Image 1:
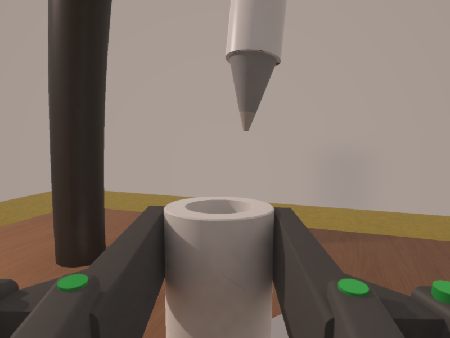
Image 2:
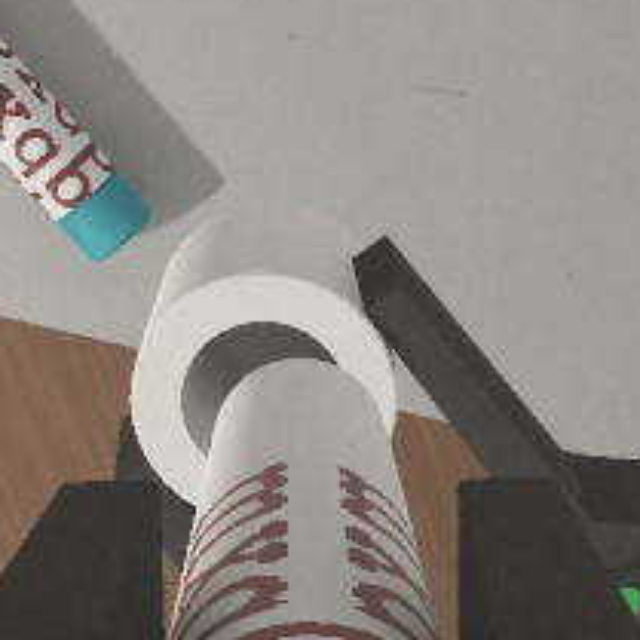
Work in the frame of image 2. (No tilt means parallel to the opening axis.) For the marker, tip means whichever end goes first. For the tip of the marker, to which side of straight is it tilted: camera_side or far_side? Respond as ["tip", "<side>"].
["tip", "far_side"]

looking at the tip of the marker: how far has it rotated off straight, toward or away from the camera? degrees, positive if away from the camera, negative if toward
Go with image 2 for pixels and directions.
+8.2°

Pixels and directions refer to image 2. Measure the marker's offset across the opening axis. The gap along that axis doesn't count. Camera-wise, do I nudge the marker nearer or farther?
farther

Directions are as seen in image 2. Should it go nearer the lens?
No

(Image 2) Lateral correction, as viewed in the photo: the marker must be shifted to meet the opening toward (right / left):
Left
